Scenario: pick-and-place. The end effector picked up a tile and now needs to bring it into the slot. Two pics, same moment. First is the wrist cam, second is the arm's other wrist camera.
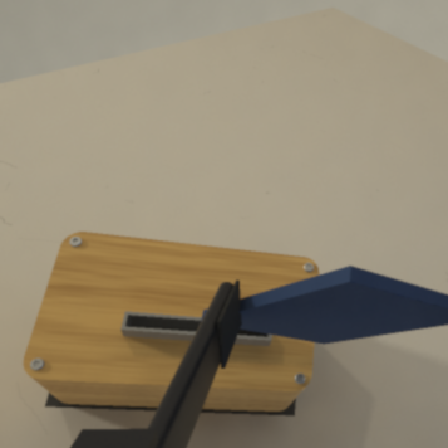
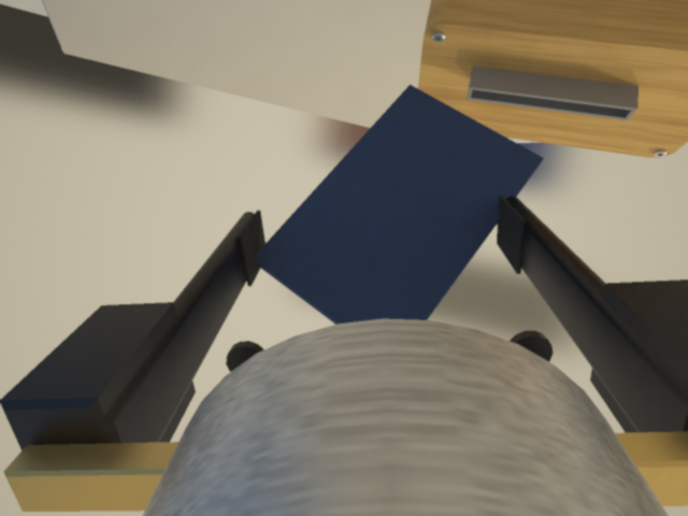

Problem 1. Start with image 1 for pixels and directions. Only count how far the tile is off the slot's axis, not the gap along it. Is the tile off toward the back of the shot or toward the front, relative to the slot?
Toward the front
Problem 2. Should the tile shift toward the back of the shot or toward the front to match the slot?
Toward the back
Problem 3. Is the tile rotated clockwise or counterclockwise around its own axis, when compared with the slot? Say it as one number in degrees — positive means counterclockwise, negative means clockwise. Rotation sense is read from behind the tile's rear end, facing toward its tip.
0
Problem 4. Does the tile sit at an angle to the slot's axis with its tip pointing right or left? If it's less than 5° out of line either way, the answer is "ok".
left
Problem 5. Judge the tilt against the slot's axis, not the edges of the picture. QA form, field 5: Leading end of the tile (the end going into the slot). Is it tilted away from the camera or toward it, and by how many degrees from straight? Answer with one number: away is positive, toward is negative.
5°
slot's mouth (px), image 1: [200, 326]
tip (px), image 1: [267, 328]
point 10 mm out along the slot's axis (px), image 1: [200, 319]
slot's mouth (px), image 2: [548, 103]
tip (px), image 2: [472, 123]
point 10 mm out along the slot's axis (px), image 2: [545, 126]
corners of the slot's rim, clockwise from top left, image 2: [472, 89], [631, 110], [625, 118], [470, 97]
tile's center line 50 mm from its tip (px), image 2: [395, 218]
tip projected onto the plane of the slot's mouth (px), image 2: [478, 89]
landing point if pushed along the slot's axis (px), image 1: [264, 337]
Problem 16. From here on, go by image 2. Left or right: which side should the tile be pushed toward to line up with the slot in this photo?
right
